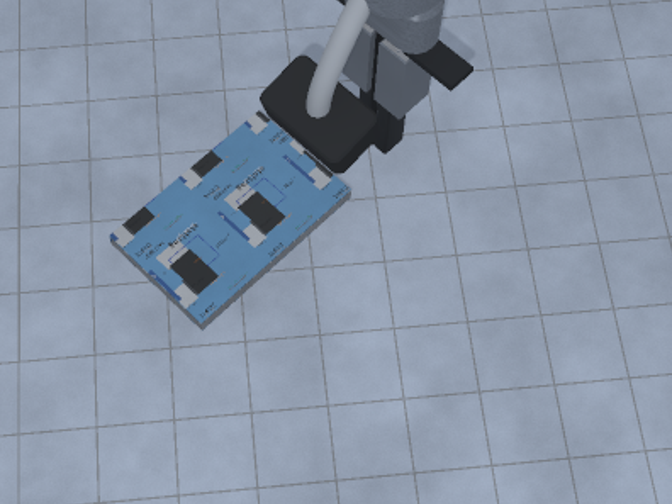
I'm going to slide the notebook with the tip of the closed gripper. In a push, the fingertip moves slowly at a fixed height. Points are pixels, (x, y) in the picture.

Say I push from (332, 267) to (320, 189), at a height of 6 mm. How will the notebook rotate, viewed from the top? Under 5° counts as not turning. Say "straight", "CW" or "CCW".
CCW
